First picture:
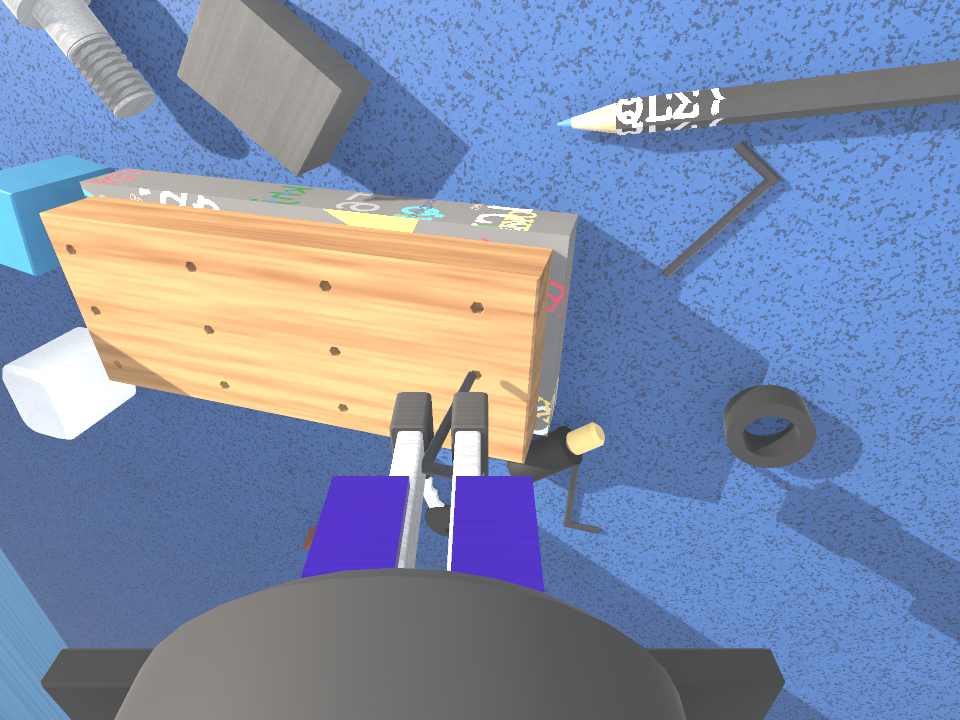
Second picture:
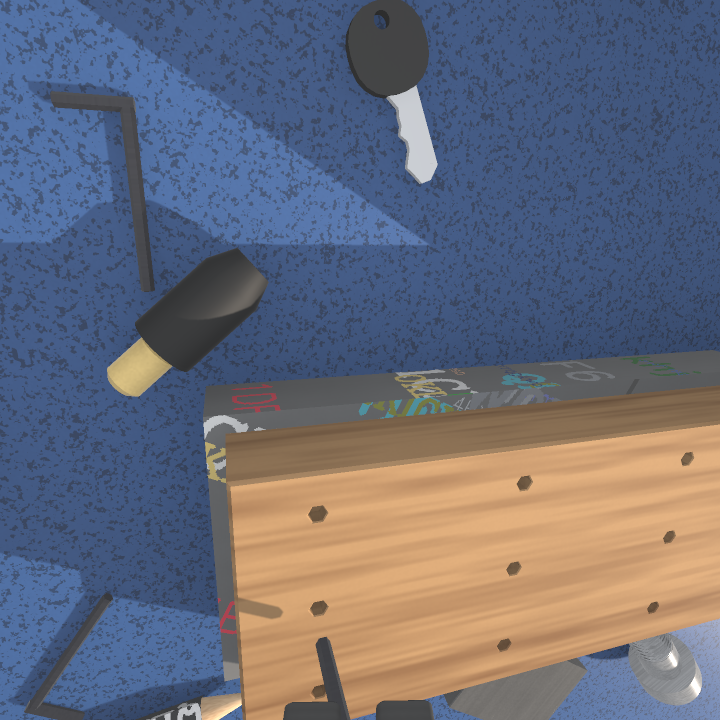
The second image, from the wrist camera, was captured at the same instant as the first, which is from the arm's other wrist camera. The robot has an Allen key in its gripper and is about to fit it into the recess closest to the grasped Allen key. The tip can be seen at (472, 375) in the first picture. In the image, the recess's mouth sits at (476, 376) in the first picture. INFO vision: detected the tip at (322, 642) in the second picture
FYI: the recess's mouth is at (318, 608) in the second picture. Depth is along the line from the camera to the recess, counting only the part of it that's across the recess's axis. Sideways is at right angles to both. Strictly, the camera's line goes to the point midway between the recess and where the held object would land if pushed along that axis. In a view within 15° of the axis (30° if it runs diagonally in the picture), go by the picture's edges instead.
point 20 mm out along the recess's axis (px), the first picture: (456, 413)
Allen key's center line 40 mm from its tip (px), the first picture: (426, 463)
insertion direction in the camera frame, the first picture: [0.26, -0.52, 0.82]
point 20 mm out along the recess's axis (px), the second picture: (339, 694)
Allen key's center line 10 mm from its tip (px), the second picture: (333, 685)
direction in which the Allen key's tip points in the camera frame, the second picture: [-0.27, -0.27, 0.92]
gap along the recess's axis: 5.1 mm
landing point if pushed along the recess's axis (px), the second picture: (317, 622)
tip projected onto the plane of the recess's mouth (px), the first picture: (476, 366)
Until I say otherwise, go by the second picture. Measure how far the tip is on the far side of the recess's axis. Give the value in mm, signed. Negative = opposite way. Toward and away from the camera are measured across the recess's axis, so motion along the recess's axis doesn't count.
+3.6
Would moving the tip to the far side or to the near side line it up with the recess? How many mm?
near side, 3.6 mm
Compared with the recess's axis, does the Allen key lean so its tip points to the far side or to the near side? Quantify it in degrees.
0 degrees
